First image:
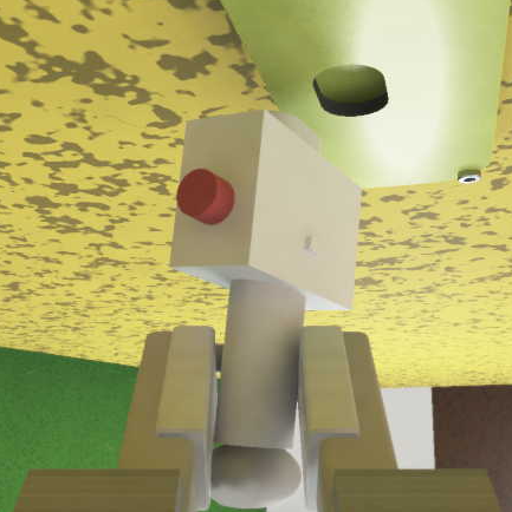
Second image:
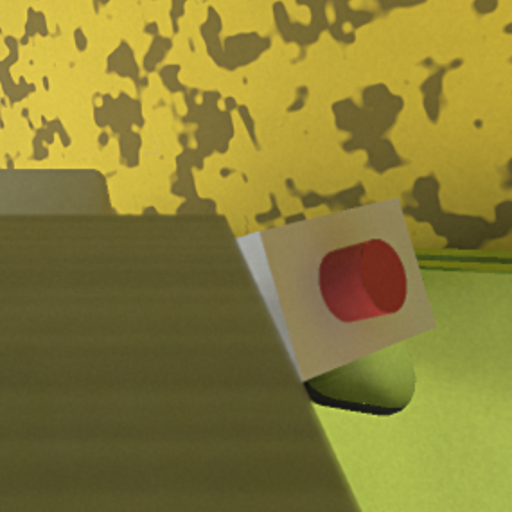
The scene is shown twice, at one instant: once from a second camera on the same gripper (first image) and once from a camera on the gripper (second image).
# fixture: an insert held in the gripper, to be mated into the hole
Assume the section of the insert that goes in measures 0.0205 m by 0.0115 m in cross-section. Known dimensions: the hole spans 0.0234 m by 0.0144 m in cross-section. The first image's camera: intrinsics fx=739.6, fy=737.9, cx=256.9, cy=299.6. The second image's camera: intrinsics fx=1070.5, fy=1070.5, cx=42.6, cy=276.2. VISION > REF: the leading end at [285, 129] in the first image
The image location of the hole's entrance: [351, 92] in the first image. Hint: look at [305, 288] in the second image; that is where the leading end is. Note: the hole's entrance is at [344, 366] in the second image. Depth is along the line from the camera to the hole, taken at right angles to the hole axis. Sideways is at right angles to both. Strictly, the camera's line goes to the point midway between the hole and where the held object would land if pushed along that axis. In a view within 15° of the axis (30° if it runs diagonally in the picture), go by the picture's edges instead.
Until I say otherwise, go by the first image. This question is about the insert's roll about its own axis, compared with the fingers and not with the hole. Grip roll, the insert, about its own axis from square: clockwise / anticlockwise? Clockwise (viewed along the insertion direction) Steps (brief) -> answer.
Across its leading end, its midline runs from [262, 132] to [308, 126]
Square in the fingers, that would run from [259, 127] to [310, 132]
So it's rolled about 30° anticlockwise
Answer: anticlockwise

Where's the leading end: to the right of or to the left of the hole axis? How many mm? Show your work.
Leading end at [285, 129], hole at [351, 92]
Gap along the axis ≈ 6.2 mm
Pushed straight in, it lands at [284, 102]
Its miss has a component of 66.9 px to the left
Scale that way ≈ 4.8 px/mm
Offset = 66.9 / 4.8 = 13.9 mm
Answer: left, 13.9 mm

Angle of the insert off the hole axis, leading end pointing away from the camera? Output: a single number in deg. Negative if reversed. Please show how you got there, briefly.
If it were straight, the insert would be seen about 66° from end-on
It's seen about 68° from end-on
Its rear end leans 68 - 66 = 2° further from the camera, so its leading end points nearer to the camera
Answer: -2

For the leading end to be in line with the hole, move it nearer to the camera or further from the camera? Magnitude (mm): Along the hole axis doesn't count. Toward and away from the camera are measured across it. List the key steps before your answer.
The first image: leading end at [285, 129], hole at [351, 92]
The second image: leading end at [305, 288], hole at [344, 366]
Let g be the gap along the axis, d the offset away from the first image's camera, and s the offset to the right in the first image
s ≈ -13.9 mm
In the first image it looks 6.7 mm out along the axis: 0.9 g + 0.45 d + 0.02 s = 6.7
In the second image it looks -12.6 mm across the axis (down is positive): -0.67 d + 0.74 s = -12.6
Solving: g = 6.0 mm, d = 3.5 mm
Answer: nearer, 3.5 mm

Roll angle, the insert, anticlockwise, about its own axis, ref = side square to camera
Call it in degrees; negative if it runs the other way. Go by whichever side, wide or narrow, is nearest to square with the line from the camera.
30

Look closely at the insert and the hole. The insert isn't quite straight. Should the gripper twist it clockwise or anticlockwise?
clockwise

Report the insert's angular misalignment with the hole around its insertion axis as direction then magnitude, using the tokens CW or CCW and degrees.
CCW 15

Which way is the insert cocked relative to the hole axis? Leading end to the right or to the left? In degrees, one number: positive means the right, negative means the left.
6

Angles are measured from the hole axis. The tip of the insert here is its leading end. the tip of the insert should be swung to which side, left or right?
left
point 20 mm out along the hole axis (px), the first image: [353, 184]
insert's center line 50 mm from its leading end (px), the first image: [262, 365]
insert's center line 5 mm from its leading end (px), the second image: [284, 294]
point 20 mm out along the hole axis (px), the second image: [266, 413]
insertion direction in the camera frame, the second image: [0.73, -0.28, 0.62]
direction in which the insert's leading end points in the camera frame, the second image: [0.75, -0.18, 0.64]
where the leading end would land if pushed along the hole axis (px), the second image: [328, 276]
